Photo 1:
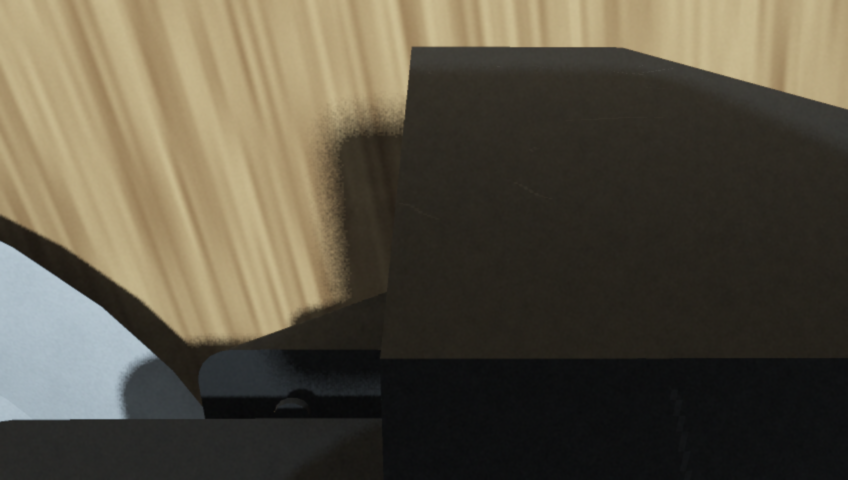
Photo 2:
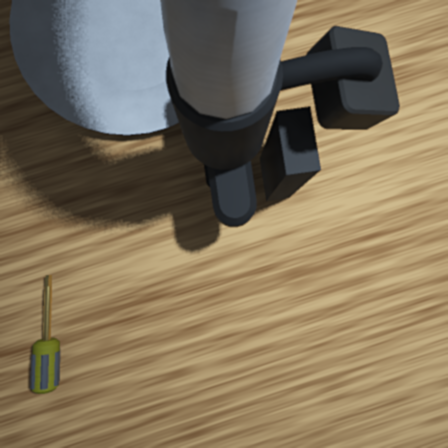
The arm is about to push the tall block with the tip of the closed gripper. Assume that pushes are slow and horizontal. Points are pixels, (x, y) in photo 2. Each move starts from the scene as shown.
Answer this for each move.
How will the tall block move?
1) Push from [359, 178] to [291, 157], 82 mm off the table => It starts to tip over.
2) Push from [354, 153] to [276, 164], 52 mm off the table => It starts to tip over.
